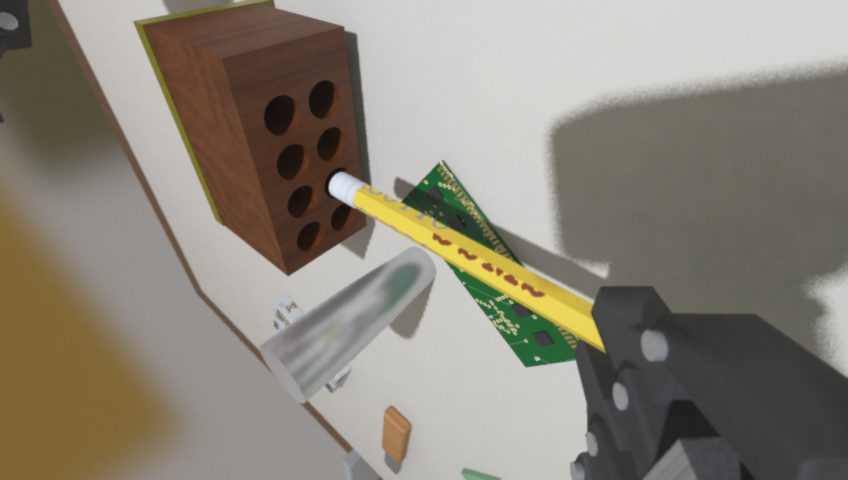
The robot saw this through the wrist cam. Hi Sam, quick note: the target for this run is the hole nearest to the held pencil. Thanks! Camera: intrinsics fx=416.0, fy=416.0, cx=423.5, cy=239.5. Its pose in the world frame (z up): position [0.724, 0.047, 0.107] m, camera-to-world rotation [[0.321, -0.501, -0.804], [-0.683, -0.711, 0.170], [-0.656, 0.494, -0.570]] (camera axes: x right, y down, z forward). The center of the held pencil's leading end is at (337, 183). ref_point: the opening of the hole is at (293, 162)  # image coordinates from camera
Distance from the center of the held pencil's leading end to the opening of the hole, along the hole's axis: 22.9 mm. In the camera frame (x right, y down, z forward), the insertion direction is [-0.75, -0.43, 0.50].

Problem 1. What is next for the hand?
It's lined up and straight, so guide it straight in.
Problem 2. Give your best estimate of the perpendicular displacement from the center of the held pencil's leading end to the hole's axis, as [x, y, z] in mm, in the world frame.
[0.0, 0.0, 1.5]
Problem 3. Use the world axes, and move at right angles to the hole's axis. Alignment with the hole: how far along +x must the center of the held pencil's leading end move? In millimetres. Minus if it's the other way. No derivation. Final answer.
0.0
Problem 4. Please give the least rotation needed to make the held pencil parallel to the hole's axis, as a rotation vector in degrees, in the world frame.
[0, 0, 0]
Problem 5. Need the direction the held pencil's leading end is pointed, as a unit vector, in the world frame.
[-0.43, 0.90, 0.00]
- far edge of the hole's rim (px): (306, 169)
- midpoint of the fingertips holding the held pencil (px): (610, 322)
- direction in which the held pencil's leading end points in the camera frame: [-0.75, -0.43, 0.50]
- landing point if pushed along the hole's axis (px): (297, 160)
